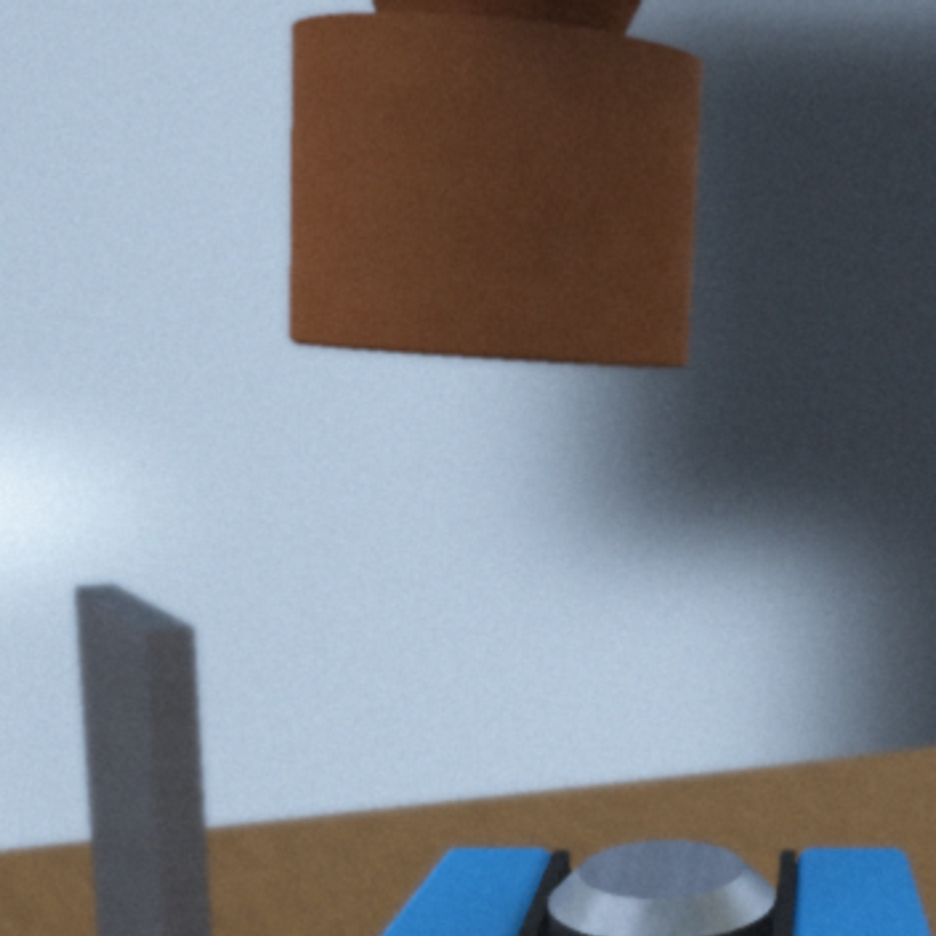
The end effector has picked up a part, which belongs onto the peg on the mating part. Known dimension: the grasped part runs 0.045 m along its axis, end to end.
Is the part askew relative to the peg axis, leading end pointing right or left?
left
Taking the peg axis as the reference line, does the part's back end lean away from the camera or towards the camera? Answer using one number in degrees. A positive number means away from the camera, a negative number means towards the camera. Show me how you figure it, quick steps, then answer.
If it were straight, the part would be seen about 84° from end-on
It's seen about 89° from end-on
Its back end leans 89 - 84 = 5° away from the camera, so its leading end points towards the camera
Answer: +5
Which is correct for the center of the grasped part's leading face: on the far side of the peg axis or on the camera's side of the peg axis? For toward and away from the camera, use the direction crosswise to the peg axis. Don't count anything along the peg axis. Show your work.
Leading end at (491, 355), peg at (661, 868)
Gap along the axis ≈ 30.5 mm
Pushed straight on, it lands at (516, 852)
Its miss has a component of 23.1 px away from the camera
Scale that way ≈ 5.67 px/mm
Offset = 23.1 / 5.67 = 4.1 mm
Answer: far side
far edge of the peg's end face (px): (657, 840)
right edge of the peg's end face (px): (743, 864)
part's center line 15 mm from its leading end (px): (499, 85)
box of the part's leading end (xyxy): [289, 342, 687, 369]
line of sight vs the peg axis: 69°
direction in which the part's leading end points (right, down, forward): [-0.07, 0.98, 0.19]
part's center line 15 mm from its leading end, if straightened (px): (478, 83)
